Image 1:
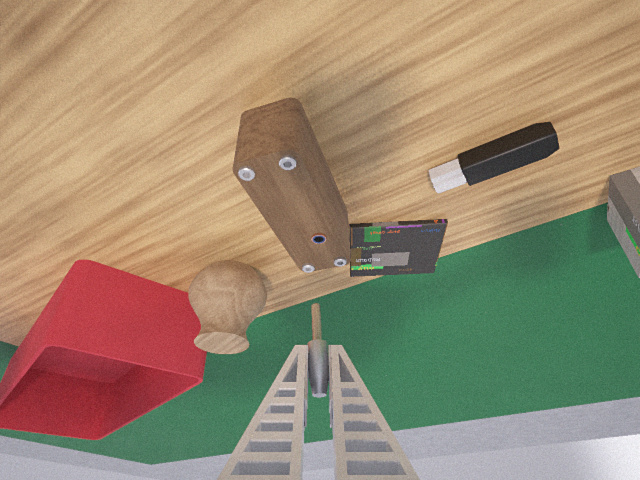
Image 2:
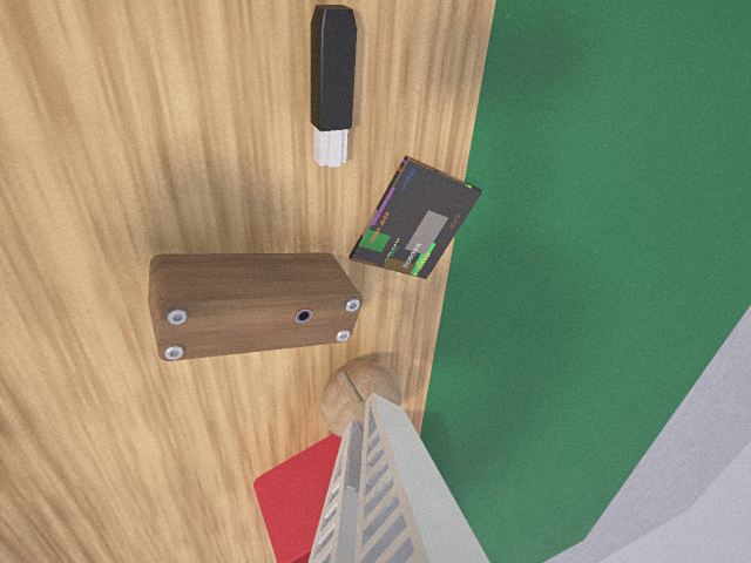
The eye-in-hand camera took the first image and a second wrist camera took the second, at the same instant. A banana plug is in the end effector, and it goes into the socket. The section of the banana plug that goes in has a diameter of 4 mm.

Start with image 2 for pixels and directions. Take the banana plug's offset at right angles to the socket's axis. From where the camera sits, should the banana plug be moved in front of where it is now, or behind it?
in front

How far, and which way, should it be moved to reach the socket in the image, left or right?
2 mm left

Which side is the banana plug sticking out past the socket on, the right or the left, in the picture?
right
